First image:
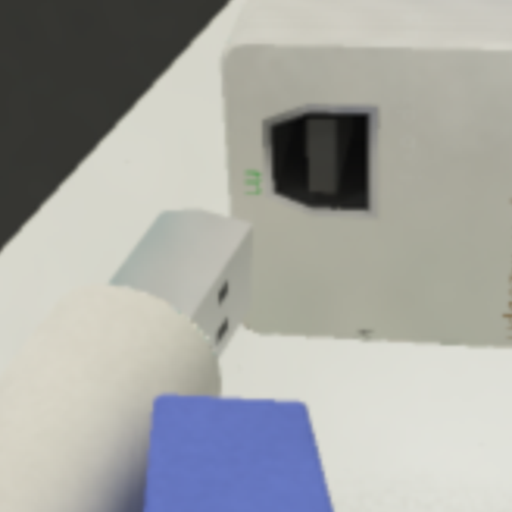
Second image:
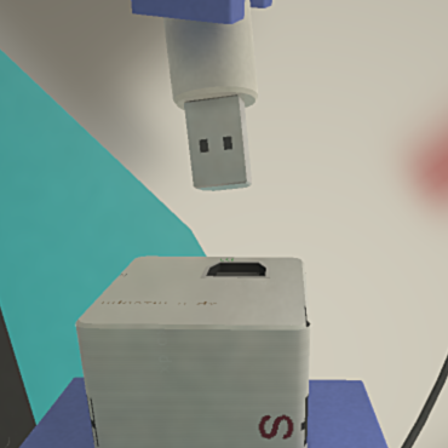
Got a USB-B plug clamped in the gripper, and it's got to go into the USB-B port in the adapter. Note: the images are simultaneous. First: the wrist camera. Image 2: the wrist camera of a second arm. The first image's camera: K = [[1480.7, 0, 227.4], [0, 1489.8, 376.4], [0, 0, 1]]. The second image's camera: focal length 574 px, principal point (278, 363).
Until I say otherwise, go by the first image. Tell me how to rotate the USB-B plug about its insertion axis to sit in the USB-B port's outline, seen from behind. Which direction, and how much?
Counterclockwise, 6 degrees

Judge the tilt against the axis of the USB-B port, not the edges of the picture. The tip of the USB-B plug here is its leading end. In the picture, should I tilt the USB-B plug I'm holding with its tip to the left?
Yes

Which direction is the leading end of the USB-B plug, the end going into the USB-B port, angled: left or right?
right

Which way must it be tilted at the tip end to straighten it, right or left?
left

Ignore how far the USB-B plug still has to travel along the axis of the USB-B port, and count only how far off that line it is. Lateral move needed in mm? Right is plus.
6.1 mm

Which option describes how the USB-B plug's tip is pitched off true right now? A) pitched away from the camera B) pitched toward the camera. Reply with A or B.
B

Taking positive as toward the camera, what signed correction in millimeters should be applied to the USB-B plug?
+4.2 mm

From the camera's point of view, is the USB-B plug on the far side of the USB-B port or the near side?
The far side

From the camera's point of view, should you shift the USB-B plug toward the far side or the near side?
The near side
